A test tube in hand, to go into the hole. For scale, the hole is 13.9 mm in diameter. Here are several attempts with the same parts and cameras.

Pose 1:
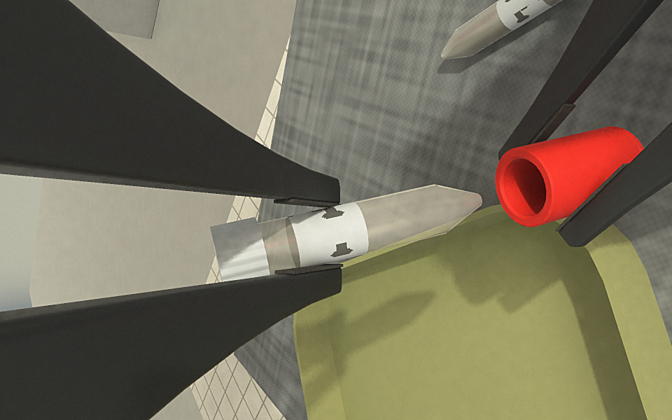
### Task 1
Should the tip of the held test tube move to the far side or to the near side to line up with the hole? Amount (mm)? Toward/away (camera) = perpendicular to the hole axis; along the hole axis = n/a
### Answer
near side, 5.6 mm
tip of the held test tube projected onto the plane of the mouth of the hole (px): (506, 192)

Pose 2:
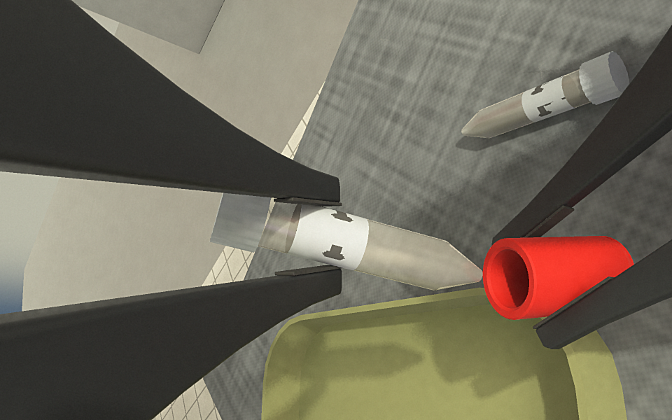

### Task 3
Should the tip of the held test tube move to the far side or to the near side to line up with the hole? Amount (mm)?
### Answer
near side, 2.7 mm
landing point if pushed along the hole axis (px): (498, 274)

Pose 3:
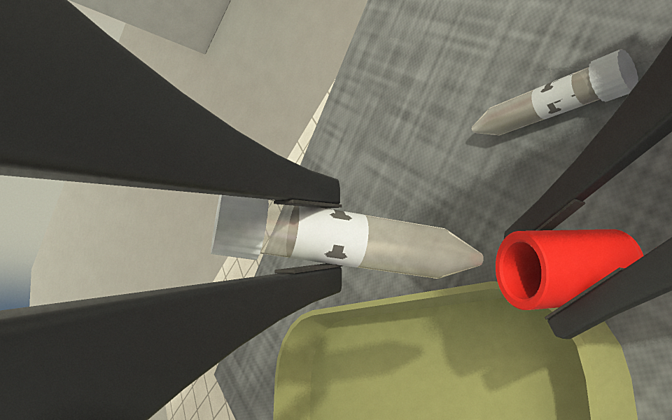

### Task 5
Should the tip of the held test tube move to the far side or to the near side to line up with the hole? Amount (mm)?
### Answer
near side, 1.5 mm
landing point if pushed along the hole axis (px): (514, 258)

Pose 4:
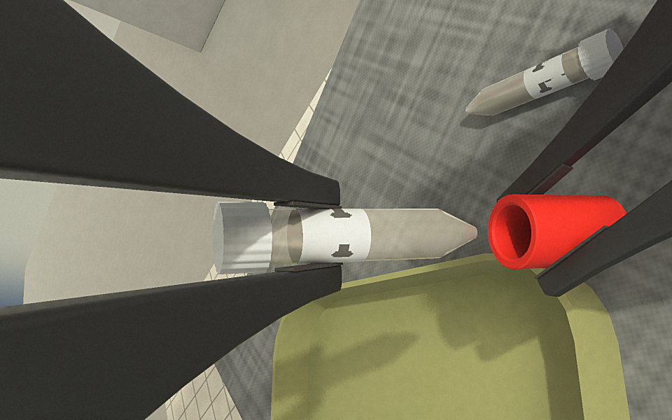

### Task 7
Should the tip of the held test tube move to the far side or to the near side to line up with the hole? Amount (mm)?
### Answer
0.0 mm
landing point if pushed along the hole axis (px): (510, 231)

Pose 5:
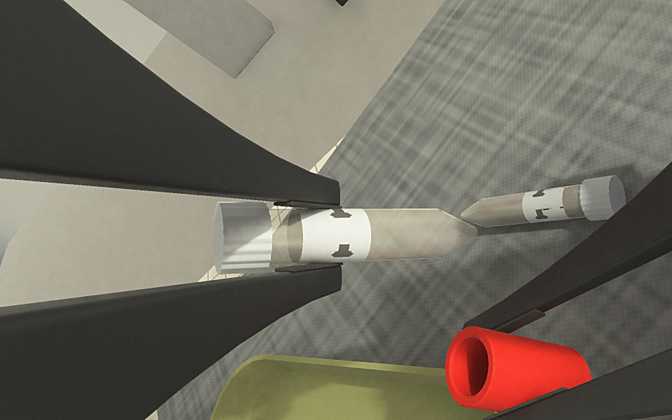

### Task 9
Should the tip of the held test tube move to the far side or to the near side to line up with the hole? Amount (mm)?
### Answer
near side, 1.1 mm
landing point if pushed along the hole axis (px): (491, 237)

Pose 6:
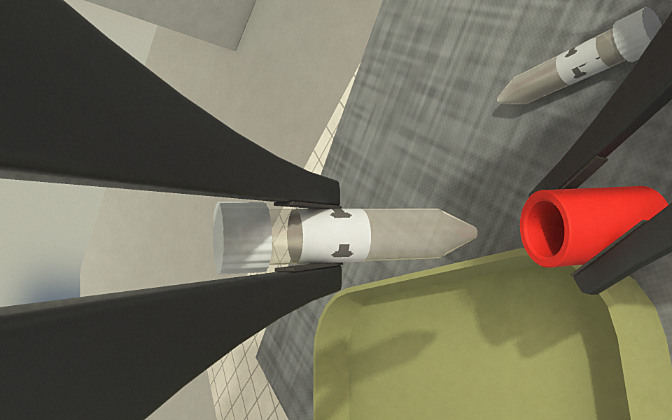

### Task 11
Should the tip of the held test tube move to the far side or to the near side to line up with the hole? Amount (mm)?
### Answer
near side, 5.4 mm
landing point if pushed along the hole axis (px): (528, 228)

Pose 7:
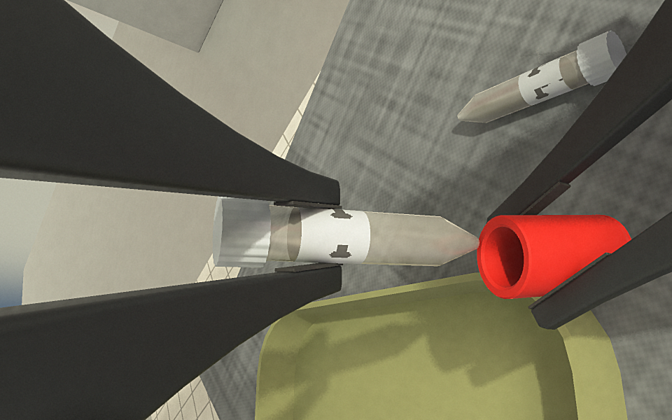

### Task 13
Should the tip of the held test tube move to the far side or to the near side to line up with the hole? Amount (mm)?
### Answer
near side, 8.9 mm
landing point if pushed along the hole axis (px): (476, 243)

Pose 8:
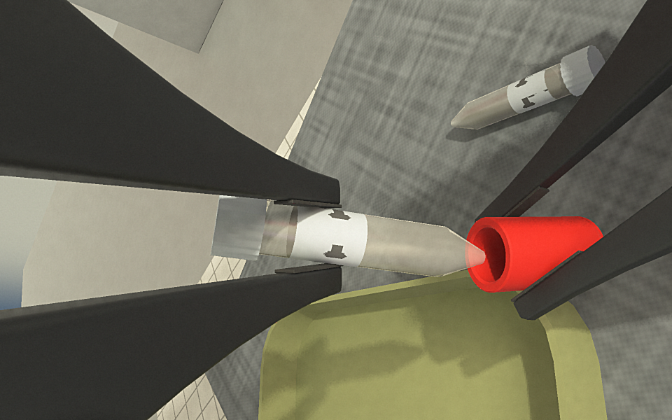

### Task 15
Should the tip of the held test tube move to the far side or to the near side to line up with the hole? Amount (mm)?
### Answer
far side, 6.6 mm
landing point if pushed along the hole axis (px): (503, 256)
